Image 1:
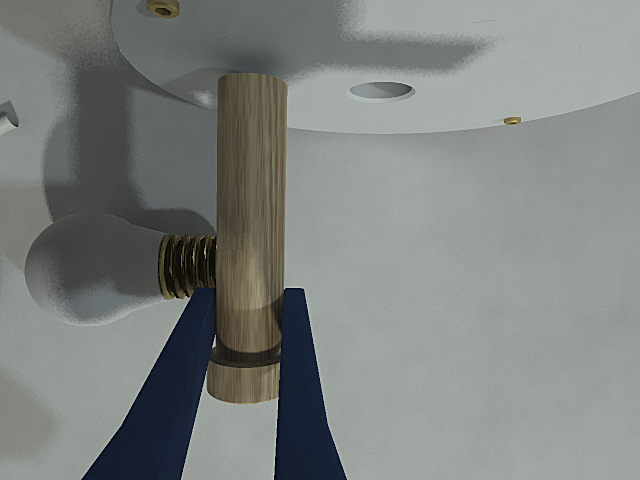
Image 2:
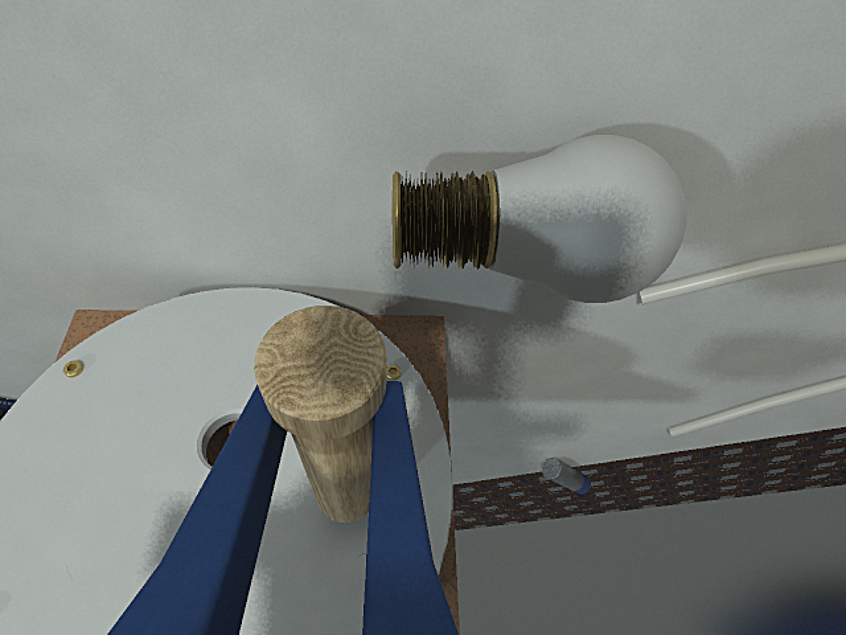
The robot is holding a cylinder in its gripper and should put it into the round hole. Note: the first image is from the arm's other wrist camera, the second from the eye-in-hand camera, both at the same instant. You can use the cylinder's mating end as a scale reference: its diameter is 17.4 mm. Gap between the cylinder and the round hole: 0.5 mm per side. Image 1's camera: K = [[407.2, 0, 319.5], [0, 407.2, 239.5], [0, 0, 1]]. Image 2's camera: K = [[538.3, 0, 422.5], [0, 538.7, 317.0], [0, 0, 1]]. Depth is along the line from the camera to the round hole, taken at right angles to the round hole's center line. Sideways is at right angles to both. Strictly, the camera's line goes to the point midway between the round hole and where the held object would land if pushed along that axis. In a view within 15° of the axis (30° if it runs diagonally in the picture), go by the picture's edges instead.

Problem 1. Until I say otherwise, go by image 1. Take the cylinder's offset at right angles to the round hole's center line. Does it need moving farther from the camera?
Yes.
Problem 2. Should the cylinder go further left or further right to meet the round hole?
right
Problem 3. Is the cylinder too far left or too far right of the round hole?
left
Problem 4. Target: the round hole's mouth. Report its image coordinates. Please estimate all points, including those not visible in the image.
[380, 93]
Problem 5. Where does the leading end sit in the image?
[252, 85]
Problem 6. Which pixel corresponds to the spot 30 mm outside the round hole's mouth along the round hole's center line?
[377, 193]
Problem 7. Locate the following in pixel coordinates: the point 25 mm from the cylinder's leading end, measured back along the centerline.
[251, 183]
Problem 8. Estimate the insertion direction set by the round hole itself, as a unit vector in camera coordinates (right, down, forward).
[0.02, -1.00, -0.05]
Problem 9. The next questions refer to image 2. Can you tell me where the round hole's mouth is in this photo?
[231, 439]
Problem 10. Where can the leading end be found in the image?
[346, 491]
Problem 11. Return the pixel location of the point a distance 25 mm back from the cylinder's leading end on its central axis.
[341, 462]
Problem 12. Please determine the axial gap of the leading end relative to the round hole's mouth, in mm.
4
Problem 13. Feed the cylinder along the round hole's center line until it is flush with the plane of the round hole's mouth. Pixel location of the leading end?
[347, 495]
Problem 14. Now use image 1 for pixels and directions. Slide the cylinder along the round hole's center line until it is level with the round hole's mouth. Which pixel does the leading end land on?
[253, 67]
